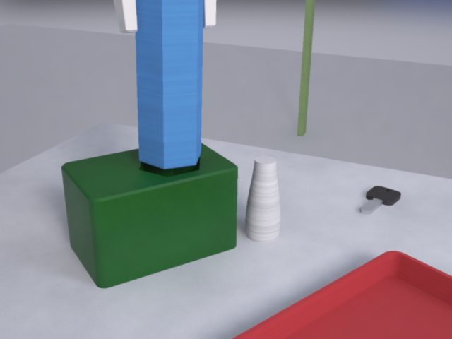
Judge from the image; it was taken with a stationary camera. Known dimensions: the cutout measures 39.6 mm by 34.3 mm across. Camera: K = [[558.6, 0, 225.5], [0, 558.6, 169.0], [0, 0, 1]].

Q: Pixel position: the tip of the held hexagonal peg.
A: (170, 157)
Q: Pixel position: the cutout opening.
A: (170, 163)
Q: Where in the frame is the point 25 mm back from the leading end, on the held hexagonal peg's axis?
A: (170, 116)
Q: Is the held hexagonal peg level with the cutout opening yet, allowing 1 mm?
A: no
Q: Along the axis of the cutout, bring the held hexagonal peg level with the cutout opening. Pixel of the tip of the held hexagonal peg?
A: (170, 162)
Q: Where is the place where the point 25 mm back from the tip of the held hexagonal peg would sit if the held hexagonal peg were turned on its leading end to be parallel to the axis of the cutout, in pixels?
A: (169, 116)
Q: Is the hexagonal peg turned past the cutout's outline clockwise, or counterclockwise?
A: clockwise
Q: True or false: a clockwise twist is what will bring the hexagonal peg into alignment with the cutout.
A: False
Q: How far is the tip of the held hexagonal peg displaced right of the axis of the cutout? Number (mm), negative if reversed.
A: 0.3
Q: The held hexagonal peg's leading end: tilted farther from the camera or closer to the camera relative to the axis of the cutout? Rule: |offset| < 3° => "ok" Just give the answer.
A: ok
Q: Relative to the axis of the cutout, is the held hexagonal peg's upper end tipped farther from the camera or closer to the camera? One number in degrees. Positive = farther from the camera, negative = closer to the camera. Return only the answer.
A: 0.1
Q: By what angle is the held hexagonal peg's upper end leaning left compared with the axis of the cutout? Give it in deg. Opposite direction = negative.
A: -1.3
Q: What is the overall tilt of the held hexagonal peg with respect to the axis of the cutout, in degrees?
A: 1.3
